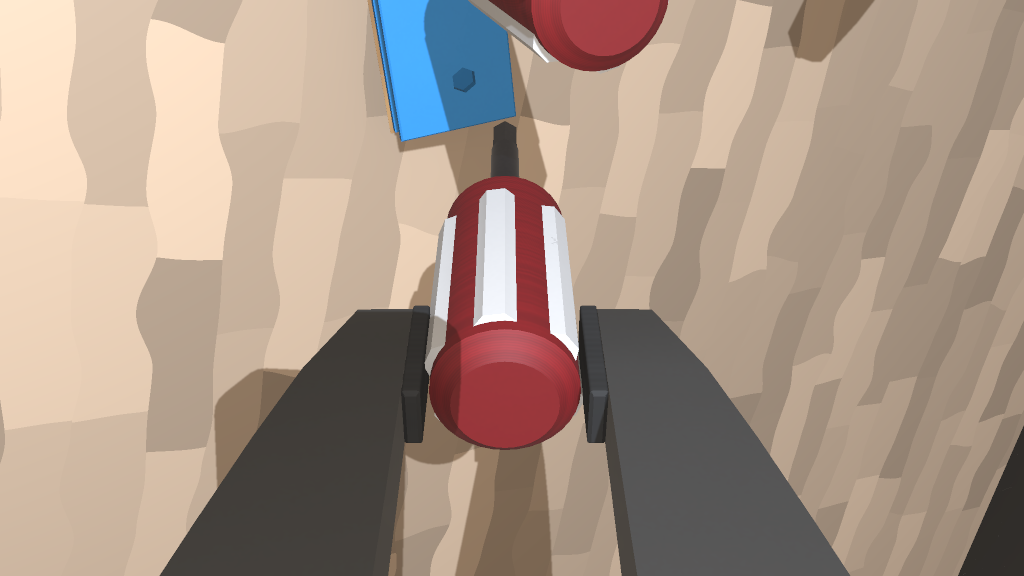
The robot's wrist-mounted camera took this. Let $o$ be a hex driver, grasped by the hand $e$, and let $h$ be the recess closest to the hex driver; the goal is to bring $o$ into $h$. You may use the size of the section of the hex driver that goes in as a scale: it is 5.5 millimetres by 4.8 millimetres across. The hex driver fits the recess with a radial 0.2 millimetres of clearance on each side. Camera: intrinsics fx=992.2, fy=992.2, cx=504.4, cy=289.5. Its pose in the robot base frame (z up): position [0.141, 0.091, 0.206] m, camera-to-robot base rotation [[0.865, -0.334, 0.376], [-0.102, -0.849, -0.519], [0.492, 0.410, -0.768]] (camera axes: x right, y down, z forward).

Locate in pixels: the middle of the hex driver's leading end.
[504, 132]

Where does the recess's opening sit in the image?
[464, 80]

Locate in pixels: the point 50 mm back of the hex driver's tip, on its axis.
[504, 250]

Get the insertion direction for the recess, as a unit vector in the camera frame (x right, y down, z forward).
[-0.32, -0.47, 0.83]

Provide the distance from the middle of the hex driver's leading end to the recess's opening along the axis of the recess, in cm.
2.01 cm

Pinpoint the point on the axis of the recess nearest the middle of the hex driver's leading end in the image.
[491, 108]

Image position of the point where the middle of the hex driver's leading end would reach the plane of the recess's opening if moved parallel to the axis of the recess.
[476, 102]

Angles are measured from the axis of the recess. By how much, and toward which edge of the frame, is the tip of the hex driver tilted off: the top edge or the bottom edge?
3° toward the top edge

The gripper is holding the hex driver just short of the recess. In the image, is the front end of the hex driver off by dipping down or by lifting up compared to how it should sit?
up

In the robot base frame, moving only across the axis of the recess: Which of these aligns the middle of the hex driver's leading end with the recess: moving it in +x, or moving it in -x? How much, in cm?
-x, 0.22 cm

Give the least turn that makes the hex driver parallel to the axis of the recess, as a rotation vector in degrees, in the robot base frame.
[-1, 19, 0]

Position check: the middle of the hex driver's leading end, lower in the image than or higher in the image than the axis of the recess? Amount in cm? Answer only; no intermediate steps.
Lower, 0.56 cm

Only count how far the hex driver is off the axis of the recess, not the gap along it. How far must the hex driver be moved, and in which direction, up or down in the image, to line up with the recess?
5.6 mm up

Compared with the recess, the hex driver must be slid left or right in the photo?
Left

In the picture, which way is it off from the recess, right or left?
right

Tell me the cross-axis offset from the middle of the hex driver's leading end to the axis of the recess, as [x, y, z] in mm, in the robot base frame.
[-2.2, 5.9, -0.4]

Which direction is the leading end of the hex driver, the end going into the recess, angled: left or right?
right

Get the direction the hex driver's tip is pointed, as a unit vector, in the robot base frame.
[0.50, 0.01, -0.87]

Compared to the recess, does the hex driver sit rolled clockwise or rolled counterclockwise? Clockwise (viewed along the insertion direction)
Clockwise

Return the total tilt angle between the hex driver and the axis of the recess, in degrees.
19 degrees
